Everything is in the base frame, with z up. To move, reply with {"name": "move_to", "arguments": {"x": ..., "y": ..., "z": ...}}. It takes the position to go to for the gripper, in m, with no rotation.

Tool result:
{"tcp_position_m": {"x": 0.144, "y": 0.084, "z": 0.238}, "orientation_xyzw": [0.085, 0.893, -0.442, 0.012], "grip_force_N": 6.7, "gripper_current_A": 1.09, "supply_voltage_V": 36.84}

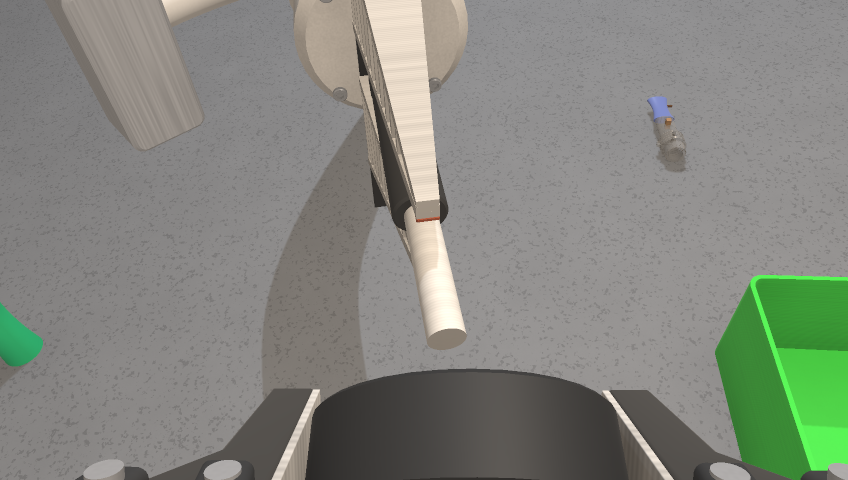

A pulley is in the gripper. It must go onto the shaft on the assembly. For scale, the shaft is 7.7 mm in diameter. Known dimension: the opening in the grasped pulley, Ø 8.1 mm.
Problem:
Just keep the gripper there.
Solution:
{"name": "move_to", "arguments": {"x": 0.144, "y": 0.084, "z": 0.238}}
